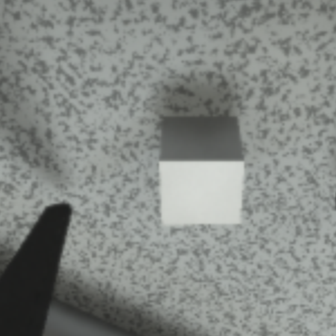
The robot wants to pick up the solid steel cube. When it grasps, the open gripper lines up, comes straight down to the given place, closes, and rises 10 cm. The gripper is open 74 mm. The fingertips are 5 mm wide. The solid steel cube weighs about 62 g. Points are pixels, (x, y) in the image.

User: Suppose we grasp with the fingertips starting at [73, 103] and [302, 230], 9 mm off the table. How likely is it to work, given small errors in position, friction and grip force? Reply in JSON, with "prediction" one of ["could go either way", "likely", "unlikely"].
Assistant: {"prediction": "likely"}
